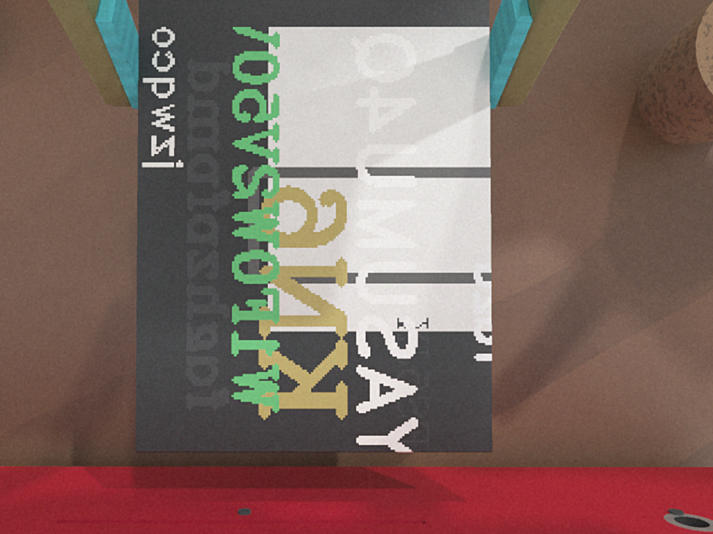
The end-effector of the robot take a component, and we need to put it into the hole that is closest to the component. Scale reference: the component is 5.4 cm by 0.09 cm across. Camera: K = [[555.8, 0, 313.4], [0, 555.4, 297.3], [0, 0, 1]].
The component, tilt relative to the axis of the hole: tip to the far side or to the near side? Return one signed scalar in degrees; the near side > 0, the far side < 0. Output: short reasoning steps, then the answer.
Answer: If it were straight, the component would be seen about 76° from end-on
It's seen about 76° from end-on
Its tail end leans 76 - 76 = 0°
=> 0
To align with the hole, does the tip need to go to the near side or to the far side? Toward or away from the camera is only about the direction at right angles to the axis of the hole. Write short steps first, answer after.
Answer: Tip at [313, 451], hole at [241, 521]
Gap along the axis ≈ 9.8 mm
Pushed straight in, it lands at [313, 516]
Its miss has a component of 3.5 px to the far side
Scale that way ≈ 2.5 px/mm
Offset = 3.5 / 2.5 = 1.4 mm
=> Near side
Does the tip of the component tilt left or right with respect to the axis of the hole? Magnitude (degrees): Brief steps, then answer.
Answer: Tip at [313, 451]
50 mm back along its center line: [313, 125]
If it were straight, that would be at [314, 125]
The difference has a component of 0.3 px left
At about 6.48 px/mm, that's 0.3 / 6.48 = 0.0 mm
Its tail end leans asin(0.0 / 50) = 0° that way
=> 0°
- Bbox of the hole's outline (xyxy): [61, 519, 420, 523]
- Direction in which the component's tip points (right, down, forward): [0.00, 1.00, -0.02]
